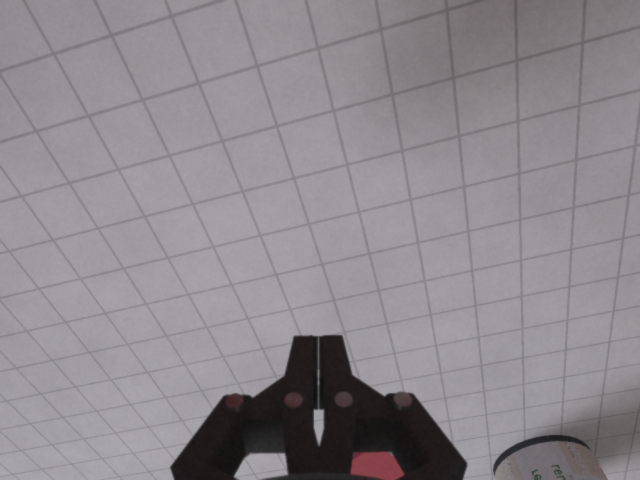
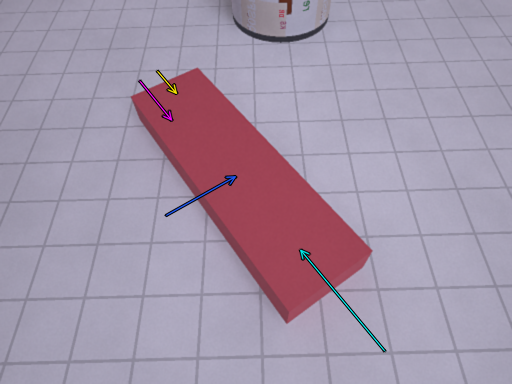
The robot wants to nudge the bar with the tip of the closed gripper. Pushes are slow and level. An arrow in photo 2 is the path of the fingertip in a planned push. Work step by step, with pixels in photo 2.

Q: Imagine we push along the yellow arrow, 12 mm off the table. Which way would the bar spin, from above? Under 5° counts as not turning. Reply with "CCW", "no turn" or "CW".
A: Center of mass: (234, 172)
Path: (157, 71) to (176, 93)
Looking along the push, its line passes 3 mm left of the center of mass.
That leaves almost no lever to turn it.
Answer: no turn
